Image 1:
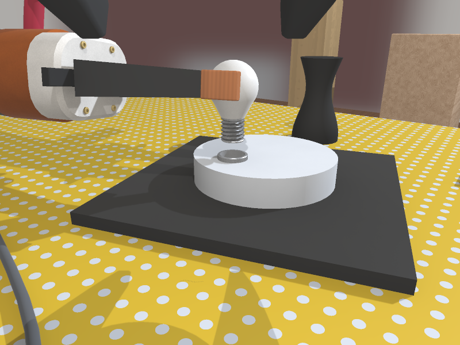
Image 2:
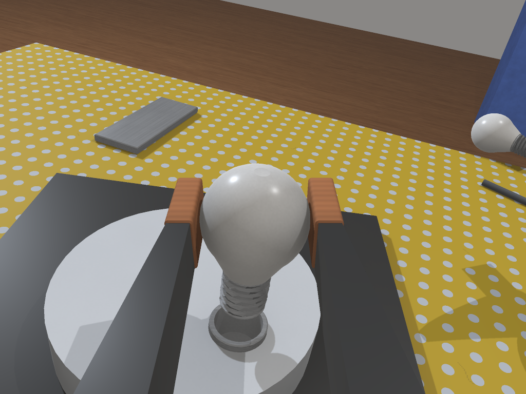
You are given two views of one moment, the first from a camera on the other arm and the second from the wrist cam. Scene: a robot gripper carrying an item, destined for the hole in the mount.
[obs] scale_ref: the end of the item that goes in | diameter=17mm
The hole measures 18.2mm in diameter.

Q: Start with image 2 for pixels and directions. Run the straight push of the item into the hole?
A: Yes. It's lined up and straight, so guide it straight in.
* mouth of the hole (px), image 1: x=232, y=153
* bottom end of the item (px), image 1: x=232, y=140
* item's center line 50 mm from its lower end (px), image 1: x=233, y=67
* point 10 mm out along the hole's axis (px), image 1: x=232, y=140
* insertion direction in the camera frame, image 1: [-0.01, 0.94, 0.35]
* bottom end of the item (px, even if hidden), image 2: x=242, y=302
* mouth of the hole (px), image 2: x=238, y=321
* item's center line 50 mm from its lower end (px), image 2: x=260, y=185
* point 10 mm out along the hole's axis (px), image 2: x=241, y=302
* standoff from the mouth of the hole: 10 mm
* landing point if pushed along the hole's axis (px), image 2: x=239, y=321
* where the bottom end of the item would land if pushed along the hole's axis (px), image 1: x=232, y=154
